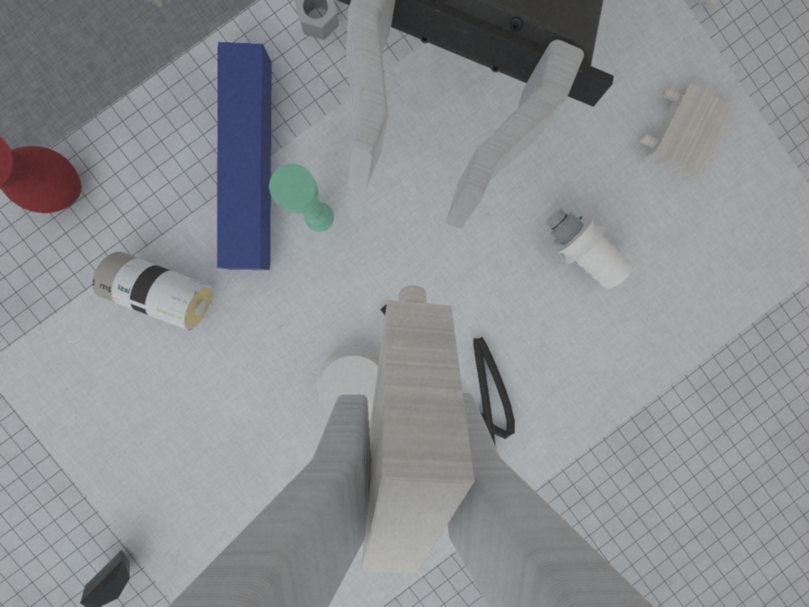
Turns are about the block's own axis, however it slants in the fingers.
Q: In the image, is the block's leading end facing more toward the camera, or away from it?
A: Away
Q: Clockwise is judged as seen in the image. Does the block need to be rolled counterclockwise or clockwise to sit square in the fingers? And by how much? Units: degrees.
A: 8° counterclockwise
